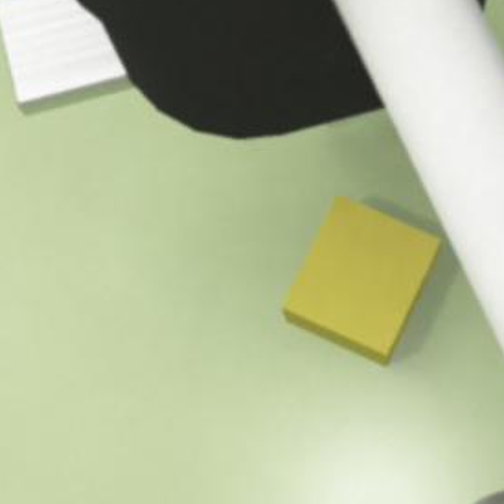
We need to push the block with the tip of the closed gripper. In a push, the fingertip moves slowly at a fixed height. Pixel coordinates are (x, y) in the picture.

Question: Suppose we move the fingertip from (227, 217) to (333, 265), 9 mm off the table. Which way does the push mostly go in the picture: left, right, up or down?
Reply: right

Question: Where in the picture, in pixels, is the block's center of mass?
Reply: (362, 281)

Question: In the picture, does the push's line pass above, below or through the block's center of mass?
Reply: Through it

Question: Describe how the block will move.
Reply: It slides along with almost no turn.
